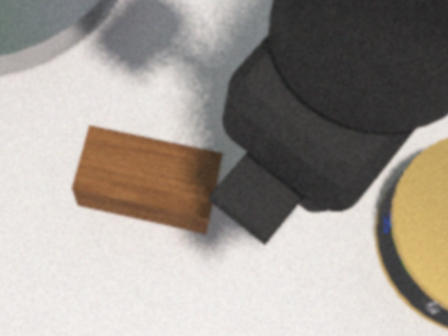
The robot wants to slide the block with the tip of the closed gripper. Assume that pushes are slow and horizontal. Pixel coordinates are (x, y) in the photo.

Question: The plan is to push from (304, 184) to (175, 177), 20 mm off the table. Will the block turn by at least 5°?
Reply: No
